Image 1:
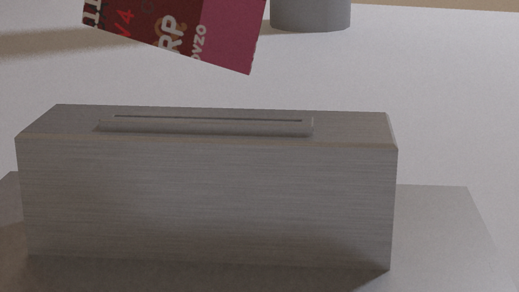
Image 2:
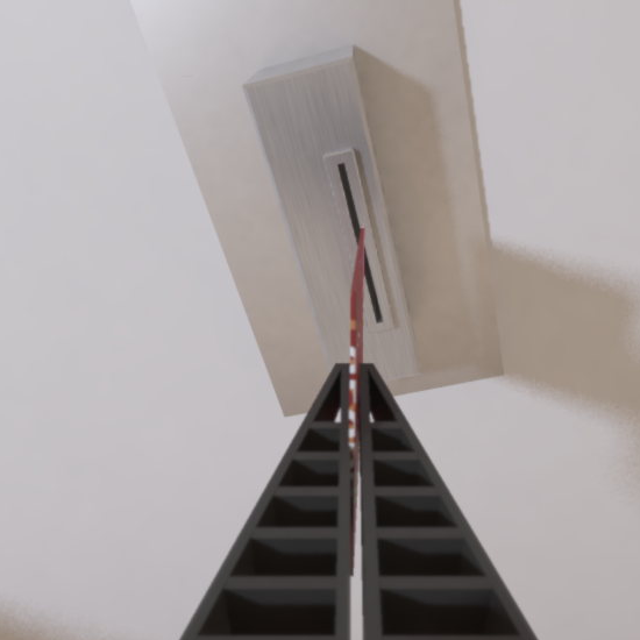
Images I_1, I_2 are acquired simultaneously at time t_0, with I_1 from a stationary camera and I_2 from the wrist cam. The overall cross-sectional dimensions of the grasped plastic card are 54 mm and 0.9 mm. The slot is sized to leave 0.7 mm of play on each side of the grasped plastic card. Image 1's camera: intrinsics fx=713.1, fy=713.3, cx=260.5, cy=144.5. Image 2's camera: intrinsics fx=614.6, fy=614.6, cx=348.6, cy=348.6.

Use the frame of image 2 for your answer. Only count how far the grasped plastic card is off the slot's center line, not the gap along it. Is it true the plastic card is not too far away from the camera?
No
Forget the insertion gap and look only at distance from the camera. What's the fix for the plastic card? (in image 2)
Move it toward the camera.
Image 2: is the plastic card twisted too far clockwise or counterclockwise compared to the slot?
clockwise
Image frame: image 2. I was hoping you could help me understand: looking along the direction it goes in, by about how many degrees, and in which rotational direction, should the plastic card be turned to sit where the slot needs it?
14° counterclockwise
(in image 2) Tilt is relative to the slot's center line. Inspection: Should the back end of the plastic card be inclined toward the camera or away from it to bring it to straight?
The back end should be inclined 12° away from the camera.
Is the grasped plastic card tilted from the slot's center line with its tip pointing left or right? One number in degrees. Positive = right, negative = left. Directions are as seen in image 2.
1
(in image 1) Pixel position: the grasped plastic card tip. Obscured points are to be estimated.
(163, 48)
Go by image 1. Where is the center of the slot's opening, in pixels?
(206, 117)
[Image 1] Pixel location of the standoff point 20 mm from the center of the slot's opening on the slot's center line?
(205, 50)
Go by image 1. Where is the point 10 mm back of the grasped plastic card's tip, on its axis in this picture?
(169, 14)
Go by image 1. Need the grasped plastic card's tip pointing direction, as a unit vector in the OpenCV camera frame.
[-0.22, 0.91, 0.36]
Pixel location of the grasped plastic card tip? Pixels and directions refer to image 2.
(362, 313)
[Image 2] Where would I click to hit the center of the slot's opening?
(361, 249)
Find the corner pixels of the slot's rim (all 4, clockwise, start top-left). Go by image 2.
(337, 165), (344, 163), (383, 322), (376, 323)
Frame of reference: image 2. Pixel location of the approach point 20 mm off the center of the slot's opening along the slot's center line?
(362, 274)
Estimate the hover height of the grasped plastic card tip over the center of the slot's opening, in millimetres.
19.6 mm
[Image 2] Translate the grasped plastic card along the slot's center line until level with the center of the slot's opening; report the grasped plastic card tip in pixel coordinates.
(361, 286)
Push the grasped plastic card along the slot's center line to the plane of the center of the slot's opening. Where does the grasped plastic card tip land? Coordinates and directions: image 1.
(166, 113)
